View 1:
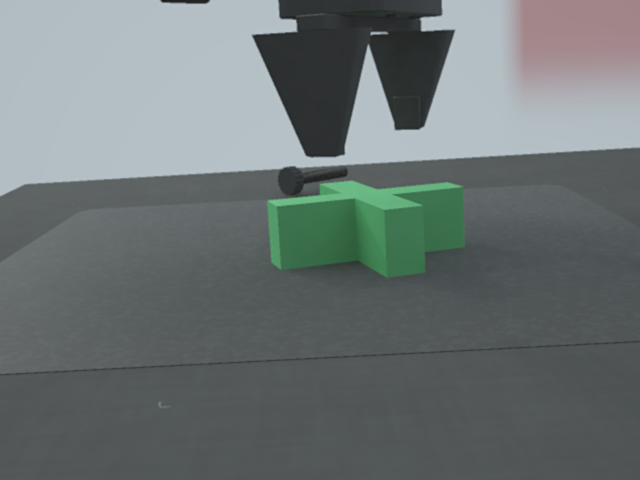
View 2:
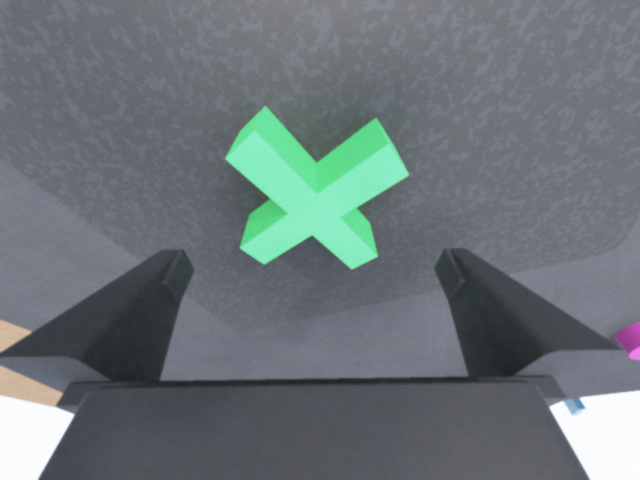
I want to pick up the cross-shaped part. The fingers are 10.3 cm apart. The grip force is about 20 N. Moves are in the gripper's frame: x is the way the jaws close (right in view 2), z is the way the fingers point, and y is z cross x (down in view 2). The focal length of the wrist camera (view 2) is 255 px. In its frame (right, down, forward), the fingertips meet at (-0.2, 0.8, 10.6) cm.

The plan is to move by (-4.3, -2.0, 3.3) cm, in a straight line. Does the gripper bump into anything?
Yes
